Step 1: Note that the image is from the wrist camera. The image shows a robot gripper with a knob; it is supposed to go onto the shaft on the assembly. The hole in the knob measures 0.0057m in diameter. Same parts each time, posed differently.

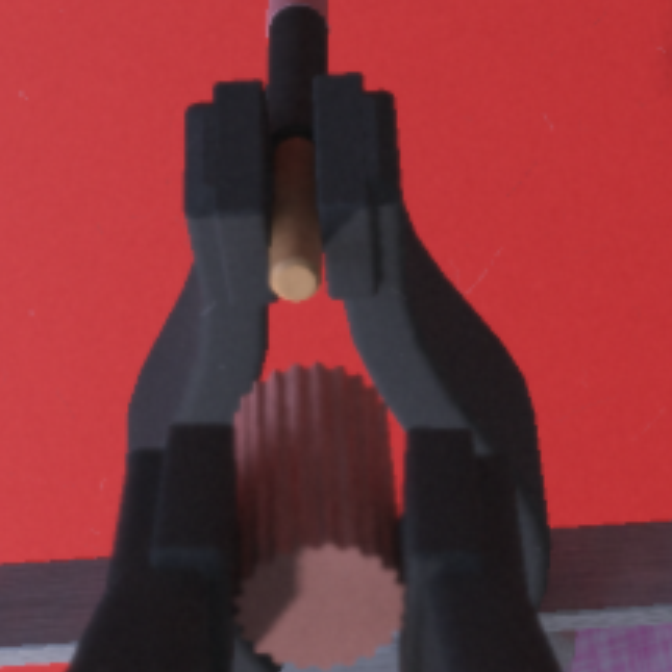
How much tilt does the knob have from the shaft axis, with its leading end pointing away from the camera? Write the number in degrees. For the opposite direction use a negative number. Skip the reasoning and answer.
-2
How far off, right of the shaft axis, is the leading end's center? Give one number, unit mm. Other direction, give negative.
1.5
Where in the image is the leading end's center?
(311, 423)
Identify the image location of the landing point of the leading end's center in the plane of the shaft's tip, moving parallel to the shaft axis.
(310, 282)
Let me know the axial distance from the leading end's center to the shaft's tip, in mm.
23.8 mm

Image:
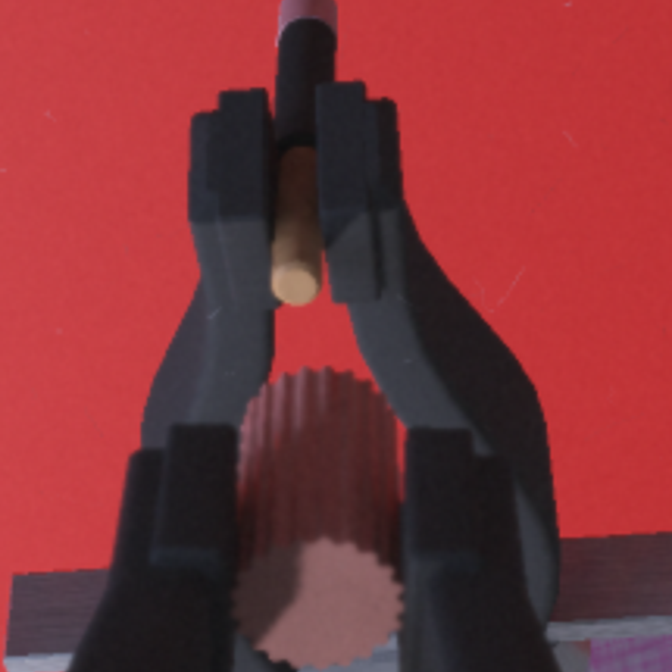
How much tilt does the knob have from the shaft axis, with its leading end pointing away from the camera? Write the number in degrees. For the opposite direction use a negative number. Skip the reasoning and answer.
0
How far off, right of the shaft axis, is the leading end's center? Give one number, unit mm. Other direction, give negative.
2.7
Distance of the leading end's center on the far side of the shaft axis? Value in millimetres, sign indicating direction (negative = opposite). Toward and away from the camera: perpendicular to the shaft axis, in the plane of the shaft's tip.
-0.8
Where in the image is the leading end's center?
(320, 428)
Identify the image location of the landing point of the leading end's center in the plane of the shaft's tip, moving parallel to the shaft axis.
(323, 280)
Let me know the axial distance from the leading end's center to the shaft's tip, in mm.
25.8 mm

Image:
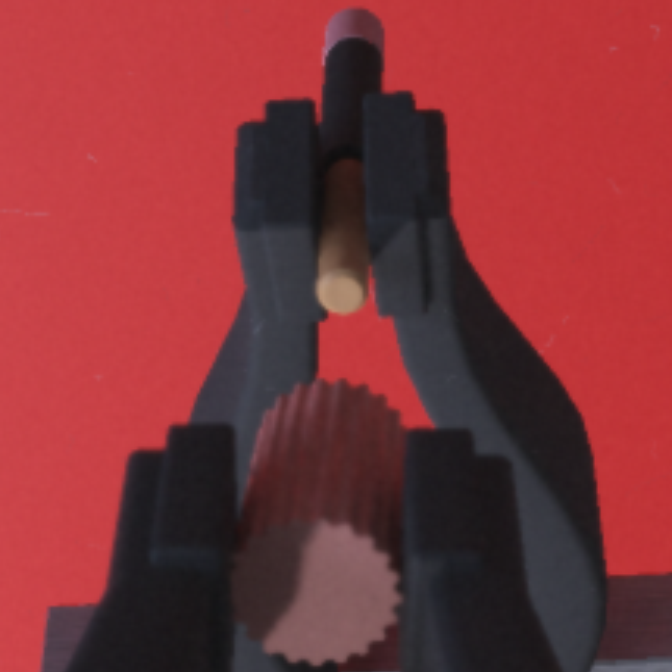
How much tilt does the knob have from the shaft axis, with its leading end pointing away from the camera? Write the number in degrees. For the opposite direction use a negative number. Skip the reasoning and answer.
5
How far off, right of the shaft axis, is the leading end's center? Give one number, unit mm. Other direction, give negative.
-0.1
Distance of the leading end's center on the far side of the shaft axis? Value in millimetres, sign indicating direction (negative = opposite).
3.0
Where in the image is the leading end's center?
(334, 445)
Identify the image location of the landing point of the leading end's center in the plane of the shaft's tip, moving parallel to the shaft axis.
(340, 319)
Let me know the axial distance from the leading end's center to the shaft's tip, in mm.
22.8 mm

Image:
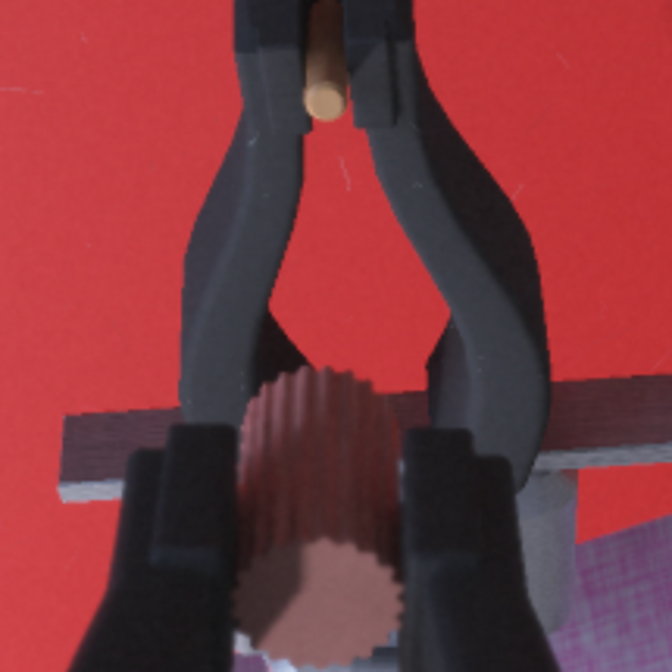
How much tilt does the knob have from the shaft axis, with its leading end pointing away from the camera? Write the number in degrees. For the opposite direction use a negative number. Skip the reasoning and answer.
0
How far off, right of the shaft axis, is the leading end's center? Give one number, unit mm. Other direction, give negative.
0.0
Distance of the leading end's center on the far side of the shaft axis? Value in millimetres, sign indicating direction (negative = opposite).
0.0
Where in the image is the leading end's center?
(320, 428)
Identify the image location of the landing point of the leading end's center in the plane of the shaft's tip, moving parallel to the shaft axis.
(326, 103)
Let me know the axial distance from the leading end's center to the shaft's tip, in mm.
67.3 mm

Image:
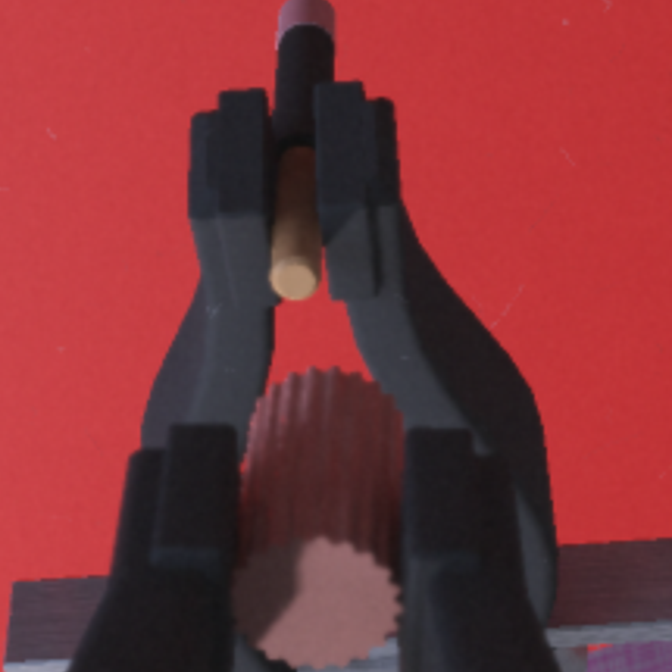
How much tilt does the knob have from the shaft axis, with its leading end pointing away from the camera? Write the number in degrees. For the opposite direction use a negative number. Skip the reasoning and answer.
-1
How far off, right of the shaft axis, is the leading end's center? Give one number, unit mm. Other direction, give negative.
3.6
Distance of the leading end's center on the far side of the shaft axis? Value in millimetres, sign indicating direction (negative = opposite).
-0.9
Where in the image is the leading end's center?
(328, 429)
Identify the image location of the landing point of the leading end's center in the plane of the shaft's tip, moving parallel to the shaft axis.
(330, 275)
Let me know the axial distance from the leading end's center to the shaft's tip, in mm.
27.8 mm

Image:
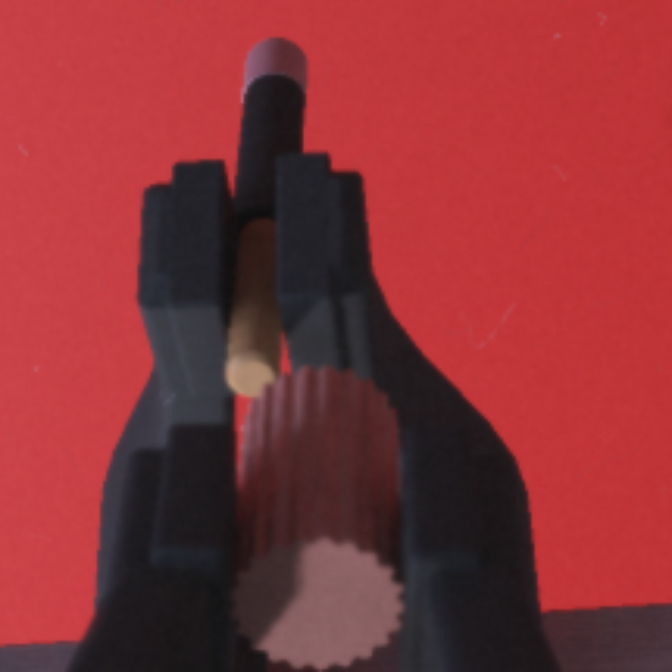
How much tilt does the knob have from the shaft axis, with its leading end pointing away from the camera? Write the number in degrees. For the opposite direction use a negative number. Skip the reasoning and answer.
0
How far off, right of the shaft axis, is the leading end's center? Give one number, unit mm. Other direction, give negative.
6.6
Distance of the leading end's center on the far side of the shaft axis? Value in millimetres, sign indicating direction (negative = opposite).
-1.8
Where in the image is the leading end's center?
(320, 428)
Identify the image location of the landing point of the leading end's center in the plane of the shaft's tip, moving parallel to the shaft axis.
(321, 366)
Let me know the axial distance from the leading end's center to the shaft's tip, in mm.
10.0 mm

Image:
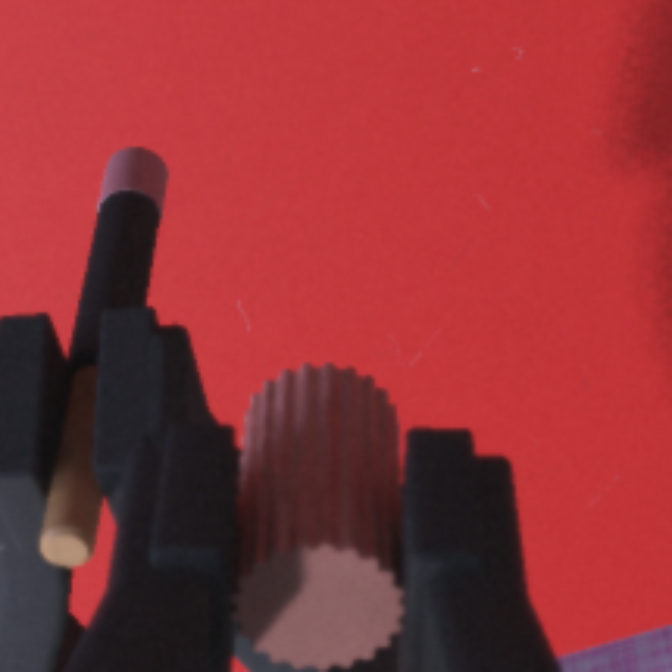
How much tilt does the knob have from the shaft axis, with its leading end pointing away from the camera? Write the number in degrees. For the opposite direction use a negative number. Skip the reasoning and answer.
0
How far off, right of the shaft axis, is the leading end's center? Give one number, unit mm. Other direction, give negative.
22.8
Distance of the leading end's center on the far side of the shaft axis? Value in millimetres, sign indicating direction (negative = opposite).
-19.5
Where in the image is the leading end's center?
(321, 423)
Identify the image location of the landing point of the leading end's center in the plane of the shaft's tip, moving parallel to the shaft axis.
(321, 422)
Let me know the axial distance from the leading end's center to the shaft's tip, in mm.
0.2 mm

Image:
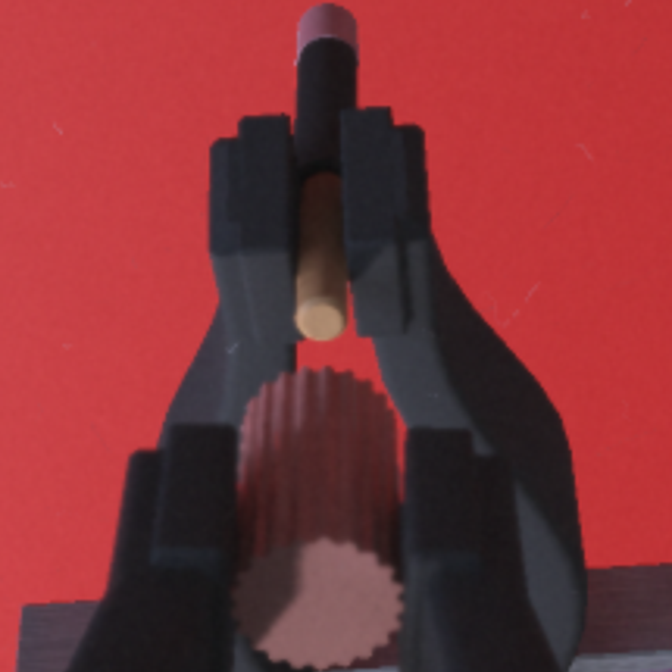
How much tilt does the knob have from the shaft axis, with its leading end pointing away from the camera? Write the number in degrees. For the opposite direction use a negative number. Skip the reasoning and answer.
0
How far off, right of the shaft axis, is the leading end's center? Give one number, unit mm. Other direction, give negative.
0.0
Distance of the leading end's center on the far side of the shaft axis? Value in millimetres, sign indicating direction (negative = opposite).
0.0
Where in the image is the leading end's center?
(320, 428)
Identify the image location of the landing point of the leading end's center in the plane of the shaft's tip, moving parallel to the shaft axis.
(322, 322)
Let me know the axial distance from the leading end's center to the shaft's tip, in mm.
17.9 mm
